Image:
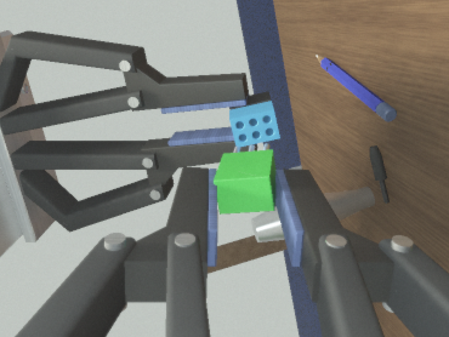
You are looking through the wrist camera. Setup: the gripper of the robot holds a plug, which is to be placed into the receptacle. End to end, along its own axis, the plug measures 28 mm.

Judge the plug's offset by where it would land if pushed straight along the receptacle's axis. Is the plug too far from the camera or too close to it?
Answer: Too far from the camera, by 4 mm.
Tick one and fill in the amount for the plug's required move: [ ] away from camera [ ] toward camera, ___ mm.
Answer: Toward camera, 4 mm
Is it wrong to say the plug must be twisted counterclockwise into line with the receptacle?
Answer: No
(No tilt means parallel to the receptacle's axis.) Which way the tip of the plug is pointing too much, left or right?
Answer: It points too much to the right.
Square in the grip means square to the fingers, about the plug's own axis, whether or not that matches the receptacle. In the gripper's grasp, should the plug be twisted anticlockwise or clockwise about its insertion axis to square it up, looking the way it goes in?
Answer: Clockwise
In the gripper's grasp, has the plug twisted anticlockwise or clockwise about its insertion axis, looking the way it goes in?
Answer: Anticlockwise
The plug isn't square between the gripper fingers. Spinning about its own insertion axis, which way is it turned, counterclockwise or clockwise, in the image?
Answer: counterclockwise
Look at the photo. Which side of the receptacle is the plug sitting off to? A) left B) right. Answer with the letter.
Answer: A
